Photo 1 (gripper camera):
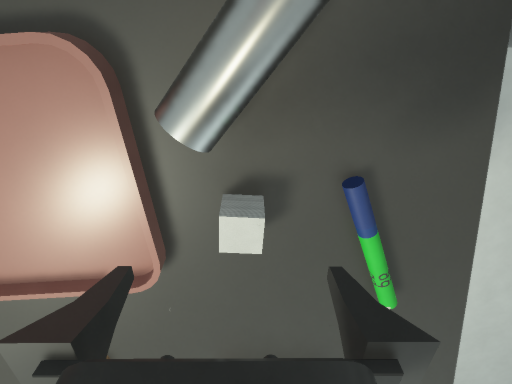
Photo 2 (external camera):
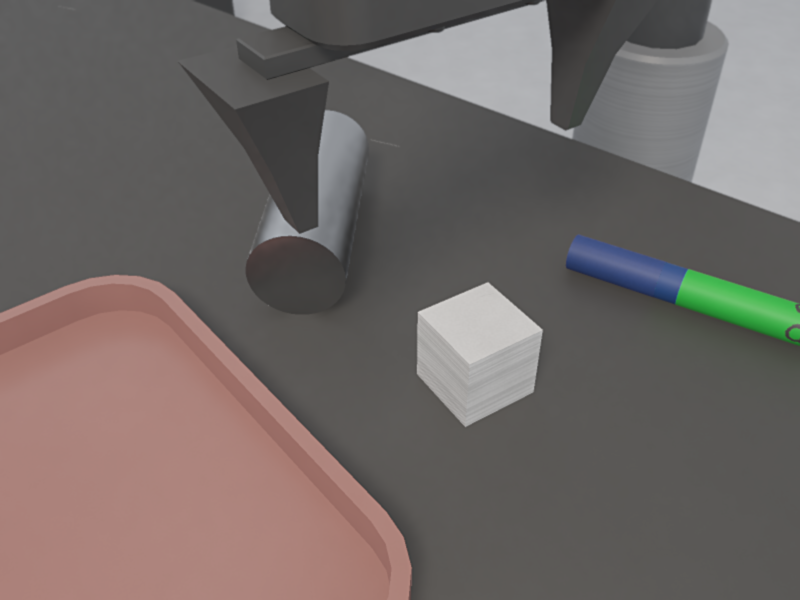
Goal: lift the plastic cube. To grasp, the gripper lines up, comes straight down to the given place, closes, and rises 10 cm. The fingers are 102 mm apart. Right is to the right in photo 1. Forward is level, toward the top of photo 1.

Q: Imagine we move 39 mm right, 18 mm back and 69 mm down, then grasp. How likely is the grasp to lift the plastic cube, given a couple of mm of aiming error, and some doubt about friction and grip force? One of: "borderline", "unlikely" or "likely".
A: borderline

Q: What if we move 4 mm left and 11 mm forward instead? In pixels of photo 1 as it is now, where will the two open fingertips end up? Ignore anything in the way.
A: (120, 254) and (322, 255)

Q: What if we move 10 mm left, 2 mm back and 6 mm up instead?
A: (110, 282) and (310, 283)

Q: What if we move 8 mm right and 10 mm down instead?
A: (154, 258) and (338, 258)

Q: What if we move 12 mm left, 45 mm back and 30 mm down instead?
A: (143, 289) and (292, 289)

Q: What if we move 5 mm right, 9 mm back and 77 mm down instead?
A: (177, 208) and (310, 209)
